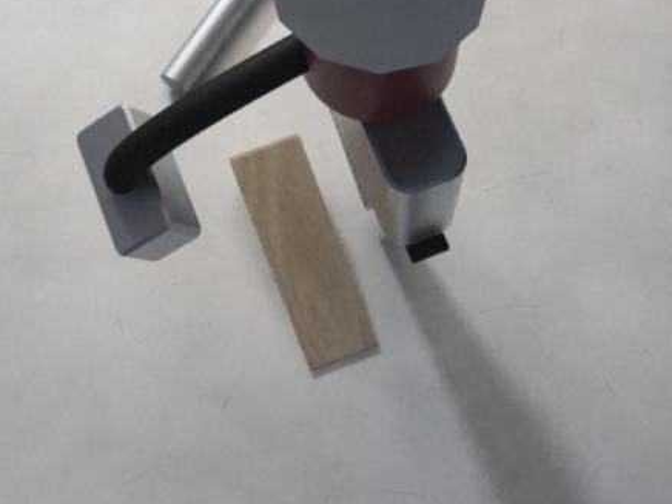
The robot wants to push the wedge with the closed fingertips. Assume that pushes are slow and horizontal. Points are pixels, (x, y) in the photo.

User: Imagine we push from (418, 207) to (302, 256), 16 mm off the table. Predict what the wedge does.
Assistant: It slides, and turns clockwise by about 30° (seen from above).

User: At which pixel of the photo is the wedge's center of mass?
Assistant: (294, 229)

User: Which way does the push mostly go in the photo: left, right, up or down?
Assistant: left
